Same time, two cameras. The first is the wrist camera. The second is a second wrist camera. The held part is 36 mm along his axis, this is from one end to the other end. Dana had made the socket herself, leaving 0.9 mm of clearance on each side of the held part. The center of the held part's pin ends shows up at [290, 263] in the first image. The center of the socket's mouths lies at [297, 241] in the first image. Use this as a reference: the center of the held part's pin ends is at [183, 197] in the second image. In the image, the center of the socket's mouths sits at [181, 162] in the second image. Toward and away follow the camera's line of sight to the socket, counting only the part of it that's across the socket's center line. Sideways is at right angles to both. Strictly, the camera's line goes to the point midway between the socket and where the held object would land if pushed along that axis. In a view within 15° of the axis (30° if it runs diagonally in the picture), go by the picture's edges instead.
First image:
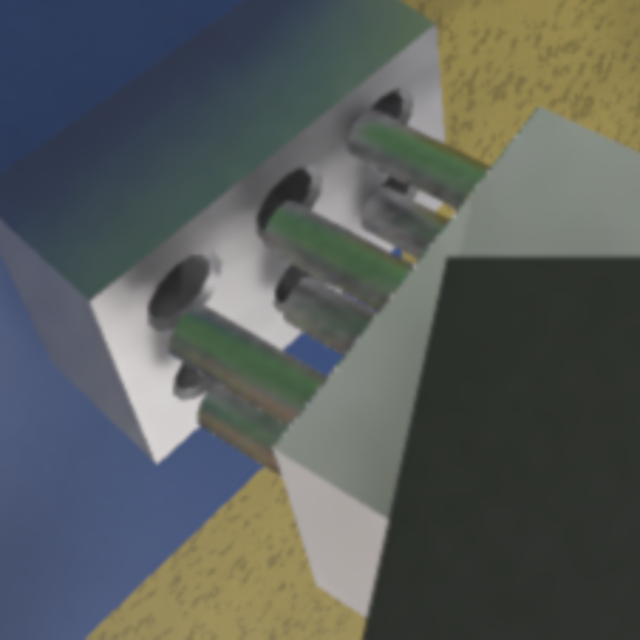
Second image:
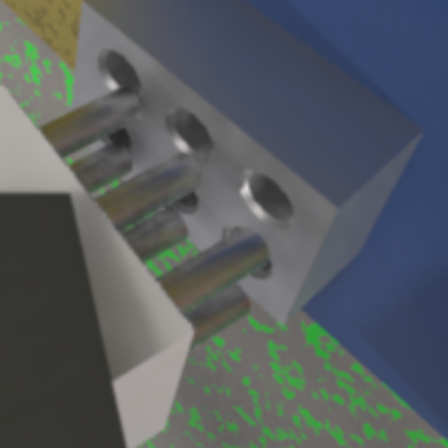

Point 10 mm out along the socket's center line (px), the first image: [373, 302]

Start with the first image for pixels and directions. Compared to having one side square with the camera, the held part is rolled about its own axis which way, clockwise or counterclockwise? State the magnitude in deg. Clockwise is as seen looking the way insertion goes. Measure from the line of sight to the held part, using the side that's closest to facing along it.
Clockwise, 24 degrees

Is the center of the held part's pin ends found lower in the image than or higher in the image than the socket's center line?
Lower

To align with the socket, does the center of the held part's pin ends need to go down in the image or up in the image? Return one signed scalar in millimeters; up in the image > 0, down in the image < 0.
+1.9

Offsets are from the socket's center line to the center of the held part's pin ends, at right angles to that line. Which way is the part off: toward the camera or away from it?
Toward the camera, 2.9 mm.

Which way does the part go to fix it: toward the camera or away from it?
Away from the camera, 2.9 mm.
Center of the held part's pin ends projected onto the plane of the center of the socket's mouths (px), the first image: [271, 248]
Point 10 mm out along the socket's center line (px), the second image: [126, 206]

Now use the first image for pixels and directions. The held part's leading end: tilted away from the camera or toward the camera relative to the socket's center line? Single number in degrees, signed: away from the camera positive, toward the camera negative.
-3

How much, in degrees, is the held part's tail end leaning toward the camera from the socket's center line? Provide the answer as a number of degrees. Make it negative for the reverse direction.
-3
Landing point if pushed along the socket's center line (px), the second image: [196, 186]
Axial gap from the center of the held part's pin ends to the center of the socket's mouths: 2.5 mm
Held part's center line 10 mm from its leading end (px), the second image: [118, 233]

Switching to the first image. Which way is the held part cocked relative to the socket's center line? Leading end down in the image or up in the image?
Down

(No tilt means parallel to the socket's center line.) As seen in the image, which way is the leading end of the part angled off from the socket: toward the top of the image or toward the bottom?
bottom

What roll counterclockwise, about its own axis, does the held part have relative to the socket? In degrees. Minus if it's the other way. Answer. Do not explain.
+1

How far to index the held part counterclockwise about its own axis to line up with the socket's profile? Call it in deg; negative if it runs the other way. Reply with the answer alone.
-1
